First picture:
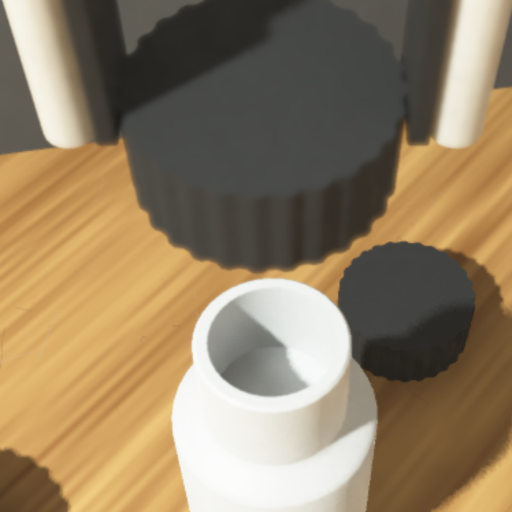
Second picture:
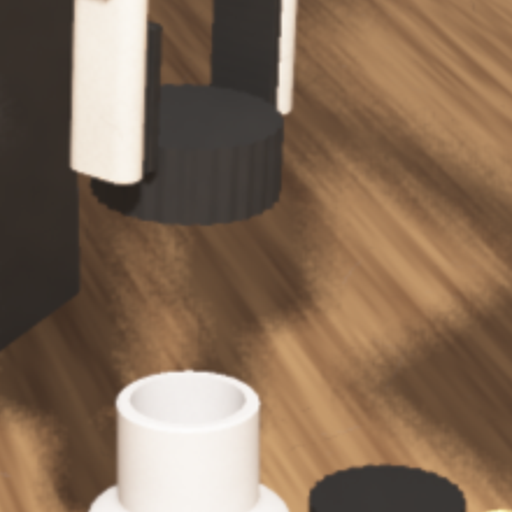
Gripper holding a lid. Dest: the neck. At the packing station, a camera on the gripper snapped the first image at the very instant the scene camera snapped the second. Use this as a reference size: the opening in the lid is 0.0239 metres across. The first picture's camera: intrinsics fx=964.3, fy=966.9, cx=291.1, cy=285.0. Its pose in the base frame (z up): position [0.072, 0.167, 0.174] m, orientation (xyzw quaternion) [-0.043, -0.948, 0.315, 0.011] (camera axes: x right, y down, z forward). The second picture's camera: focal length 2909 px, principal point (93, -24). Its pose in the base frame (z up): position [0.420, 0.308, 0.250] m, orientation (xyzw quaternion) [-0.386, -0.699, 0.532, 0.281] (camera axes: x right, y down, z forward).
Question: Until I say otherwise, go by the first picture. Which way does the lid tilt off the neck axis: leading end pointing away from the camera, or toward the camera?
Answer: Away
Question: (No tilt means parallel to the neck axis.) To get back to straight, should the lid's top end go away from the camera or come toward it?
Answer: Away
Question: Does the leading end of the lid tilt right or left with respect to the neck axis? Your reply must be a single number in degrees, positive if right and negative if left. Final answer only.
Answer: -0.2
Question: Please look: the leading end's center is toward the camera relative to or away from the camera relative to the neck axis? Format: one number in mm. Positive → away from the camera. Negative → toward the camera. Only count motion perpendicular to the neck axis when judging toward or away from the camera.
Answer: +0.1
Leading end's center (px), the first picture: (264, 164)
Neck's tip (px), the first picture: (271, 340)
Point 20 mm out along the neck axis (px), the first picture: (268, 247)
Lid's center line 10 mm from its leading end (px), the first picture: (262, 98)
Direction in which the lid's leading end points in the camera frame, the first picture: [0.00, 0.56, 0.83]
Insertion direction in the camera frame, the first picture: [0.01, 0.60, 0.80]
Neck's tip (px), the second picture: (187, 399)
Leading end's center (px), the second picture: (185, 189)
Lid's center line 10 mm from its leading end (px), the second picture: (187, 127)
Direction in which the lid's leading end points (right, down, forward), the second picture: [-0.02, 0.95, 0.30]
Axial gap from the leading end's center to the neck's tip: 34.1 mm
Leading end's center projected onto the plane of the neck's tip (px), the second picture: (187, 399)
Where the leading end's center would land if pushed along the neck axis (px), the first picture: (272, 339)
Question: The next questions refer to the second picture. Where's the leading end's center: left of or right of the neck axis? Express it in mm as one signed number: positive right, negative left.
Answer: -0.1
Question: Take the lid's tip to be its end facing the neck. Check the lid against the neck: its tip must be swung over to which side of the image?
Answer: Right
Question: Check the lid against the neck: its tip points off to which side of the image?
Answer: Left
